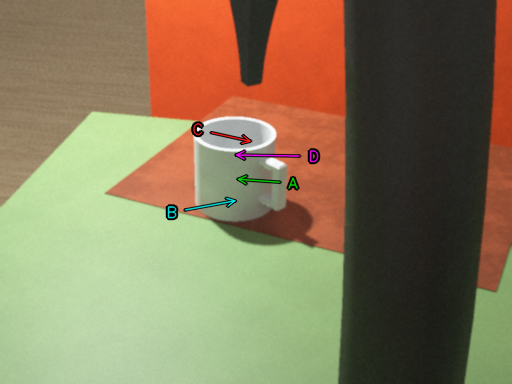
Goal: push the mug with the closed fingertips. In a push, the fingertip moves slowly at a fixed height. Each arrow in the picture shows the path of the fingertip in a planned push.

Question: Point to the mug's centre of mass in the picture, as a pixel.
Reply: [238, 175]

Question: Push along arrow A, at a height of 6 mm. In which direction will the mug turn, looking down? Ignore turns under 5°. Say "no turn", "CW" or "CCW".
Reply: CCW
